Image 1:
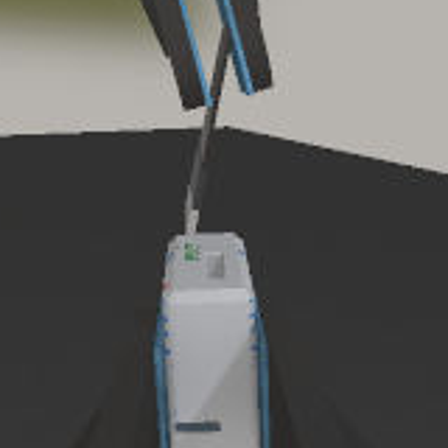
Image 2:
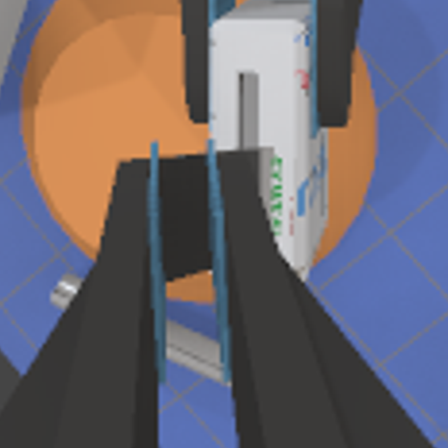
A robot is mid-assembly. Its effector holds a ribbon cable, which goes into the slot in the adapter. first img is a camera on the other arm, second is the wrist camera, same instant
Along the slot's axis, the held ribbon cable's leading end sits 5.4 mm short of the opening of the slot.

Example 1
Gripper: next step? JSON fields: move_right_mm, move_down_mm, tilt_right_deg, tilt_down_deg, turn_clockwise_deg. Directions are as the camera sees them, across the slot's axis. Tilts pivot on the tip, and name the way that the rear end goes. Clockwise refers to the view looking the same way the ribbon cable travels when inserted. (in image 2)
{"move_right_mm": -3.2, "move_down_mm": -7.4, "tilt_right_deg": 13, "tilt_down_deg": 10, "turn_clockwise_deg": 1}

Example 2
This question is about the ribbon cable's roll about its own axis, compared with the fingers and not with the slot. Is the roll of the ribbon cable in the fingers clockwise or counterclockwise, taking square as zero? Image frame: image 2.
clockwise
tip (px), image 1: (190, 218)
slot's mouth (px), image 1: (214, 264)
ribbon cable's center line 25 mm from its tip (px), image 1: (221, 58)
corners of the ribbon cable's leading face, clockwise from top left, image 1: (186, 202), (193, 203), (194, 235), (186, 234)
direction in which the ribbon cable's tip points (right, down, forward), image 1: [-0.19, 0.94, 0.28]
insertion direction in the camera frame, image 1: [0.04, 0.99, 0.12]
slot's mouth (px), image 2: (248, 130)
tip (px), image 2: (267, 199)
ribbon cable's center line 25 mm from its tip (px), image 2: (180, 217)
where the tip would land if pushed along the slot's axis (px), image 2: (273, 188)
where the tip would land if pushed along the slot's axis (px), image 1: (191, 253)

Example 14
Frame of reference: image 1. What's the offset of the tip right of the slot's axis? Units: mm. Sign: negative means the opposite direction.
-3.2

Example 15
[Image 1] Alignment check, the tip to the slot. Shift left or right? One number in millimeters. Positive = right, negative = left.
3.2
